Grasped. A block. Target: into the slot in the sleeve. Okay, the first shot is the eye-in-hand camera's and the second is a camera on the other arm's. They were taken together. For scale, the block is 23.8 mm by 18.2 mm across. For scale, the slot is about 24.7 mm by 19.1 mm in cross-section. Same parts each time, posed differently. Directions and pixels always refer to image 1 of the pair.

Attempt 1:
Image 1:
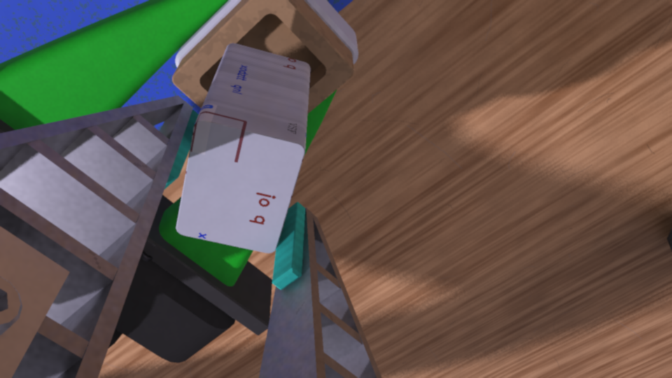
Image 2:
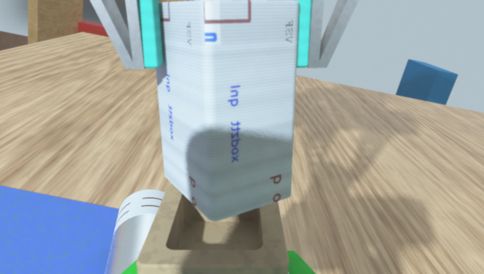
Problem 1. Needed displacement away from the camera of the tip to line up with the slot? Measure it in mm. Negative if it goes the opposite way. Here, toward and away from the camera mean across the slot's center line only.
-2.6

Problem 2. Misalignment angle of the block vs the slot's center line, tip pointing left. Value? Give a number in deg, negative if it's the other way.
0

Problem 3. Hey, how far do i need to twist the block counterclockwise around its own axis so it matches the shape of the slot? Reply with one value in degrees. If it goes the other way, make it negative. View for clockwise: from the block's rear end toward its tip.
-32
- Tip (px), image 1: [258, 102]
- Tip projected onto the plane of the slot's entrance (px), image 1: [261, 86]
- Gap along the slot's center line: 8.7 mm

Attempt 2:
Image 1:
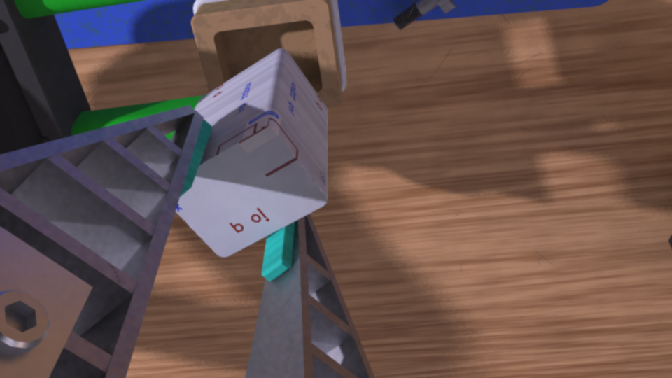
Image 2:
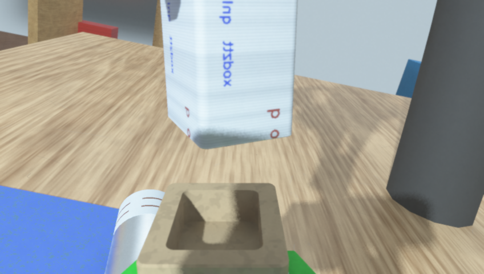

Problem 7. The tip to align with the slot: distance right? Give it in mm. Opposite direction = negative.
-0.7

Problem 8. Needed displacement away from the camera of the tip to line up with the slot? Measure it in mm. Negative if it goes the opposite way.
-1.8

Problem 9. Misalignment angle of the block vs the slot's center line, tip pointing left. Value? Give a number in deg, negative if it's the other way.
0

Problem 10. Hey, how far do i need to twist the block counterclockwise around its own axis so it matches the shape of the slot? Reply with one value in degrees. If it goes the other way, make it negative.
-25
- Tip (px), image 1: [263, 106]
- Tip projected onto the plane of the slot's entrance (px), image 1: [270, 70]
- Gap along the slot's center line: 21.3 mm

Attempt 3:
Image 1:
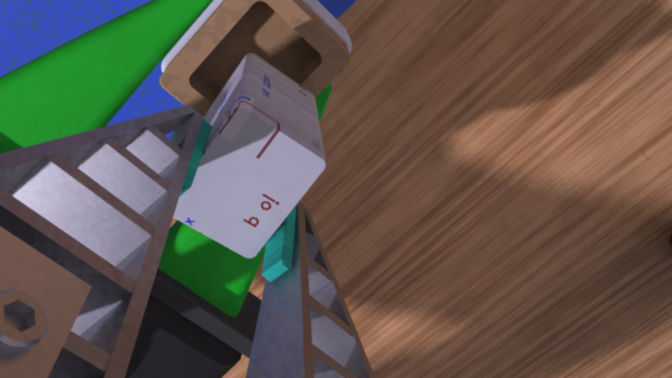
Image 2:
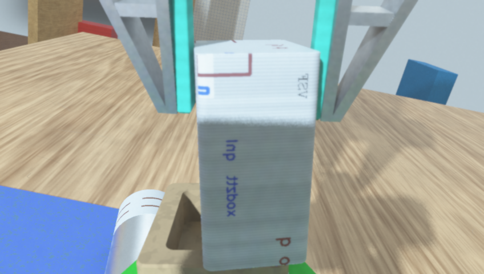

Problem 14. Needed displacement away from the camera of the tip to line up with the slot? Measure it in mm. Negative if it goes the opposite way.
-10.1

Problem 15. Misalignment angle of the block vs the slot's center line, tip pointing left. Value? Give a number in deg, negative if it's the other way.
0

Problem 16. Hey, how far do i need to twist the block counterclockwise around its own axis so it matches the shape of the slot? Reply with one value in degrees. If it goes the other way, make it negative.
-7
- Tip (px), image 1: [254, 116]
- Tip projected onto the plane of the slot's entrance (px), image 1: [254, 114]
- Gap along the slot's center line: 1.7 mm

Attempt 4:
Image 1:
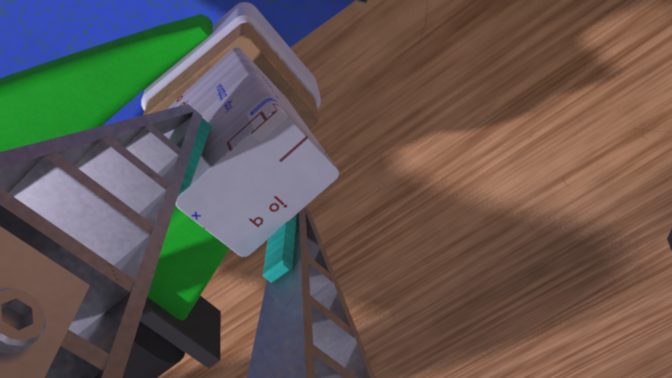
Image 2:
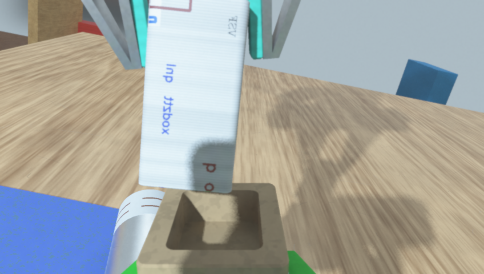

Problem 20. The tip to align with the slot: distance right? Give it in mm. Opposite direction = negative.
+1.8

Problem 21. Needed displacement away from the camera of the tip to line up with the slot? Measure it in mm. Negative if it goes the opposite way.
+6.6

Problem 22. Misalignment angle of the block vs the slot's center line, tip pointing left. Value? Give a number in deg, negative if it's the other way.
+11

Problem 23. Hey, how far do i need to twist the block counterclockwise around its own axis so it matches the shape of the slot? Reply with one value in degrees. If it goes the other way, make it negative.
0
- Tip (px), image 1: [224, 110]
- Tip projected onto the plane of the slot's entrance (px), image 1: [225, 95]
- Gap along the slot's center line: 8.6 mm
